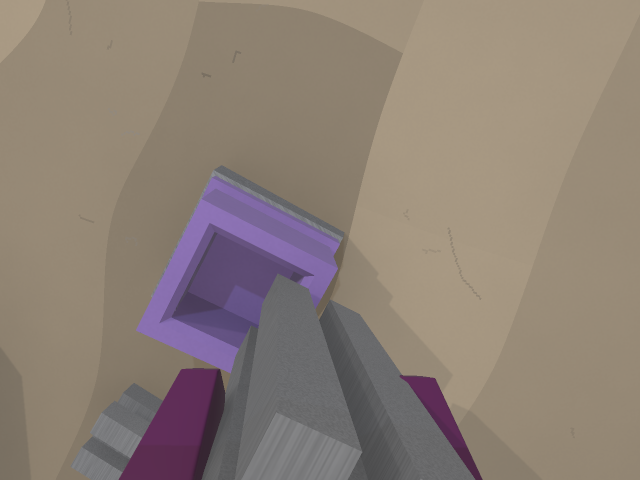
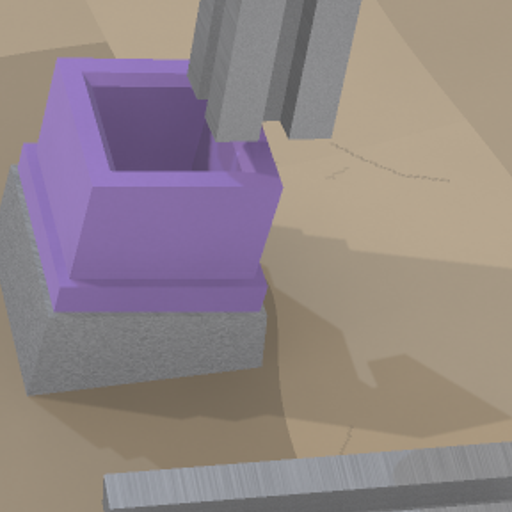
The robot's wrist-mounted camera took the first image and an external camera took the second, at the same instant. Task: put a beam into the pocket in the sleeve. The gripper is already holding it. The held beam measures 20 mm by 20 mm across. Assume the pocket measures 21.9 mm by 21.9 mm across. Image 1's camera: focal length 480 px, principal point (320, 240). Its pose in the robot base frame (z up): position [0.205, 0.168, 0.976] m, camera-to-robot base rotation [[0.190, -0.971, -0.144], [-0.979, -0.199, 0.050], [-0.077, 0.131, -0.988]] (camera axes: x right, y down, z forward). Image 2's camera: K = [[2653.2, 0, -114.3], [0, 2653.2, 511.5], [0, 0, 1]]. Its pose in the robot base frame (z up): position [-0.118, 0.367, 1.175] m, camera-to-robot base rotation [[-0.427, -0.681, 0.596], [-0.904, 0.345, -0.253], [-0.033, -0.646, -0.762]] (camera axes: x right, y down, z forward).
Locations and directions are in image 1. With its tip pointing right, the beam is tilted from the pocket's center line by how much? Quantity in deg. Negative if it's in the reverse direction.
0

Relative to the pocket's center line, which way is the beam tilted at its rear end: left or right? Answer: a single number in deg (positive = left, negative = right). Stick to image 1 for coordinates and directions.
0

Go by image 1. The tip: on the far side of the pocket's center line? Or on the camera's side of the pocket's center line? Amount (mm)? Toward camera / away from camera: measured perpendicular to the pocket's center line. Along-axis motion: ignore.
far side, 5.5 mm

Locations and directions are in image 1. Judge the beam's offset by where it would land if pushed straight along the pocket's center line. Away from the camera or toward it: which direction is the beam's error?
Away from the camera.

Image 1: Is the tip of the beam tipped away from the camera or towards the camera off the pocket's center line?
away

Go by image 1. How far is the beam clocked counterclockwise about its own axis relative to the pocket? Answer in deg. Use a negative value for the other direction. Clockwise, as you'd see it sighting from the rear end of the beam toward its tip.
0

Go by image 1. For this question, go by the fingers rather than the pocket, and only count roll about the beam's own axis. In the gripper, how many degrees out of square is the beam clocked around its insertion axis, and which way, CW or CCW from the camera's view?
25° CW

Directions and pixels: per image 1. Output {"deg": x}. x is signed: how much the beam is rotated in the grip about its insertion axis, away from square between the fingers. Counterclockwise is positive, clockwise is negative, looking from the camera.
{"deg": -25}
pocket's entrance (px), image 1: (237, 299)
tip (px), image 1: (298, 334)
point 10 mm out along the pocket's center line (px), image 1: (231, 316)
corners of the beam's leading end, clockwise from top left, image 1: (277, 273), (359, 314), (317, 394), (235, 355)
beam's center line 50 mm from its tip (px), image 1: (315, 458)
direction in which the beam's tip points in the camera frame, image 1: [-0.09, -0.09, 0.99]
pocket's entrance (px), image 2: (168, 121)
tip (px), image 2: (258, 106)
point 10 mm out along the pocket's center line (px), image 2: (180, 75)
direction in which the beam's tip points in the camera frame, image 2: [-0.07, 0.74, 0.67]
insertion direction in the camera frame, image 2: [-0.13, 0.66, 0.74]
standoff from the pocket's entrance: 3.4 mm
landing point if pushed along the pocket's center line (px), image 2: (253, 122)
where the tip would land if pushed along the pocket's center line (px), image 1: (297, 328)

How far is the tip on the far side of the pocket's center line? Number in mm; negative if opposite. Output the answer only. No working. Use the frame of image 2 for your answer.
5.8

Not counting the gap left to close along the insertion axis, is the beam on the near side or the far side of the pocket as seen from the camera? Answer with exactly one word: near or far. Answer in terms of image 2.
far
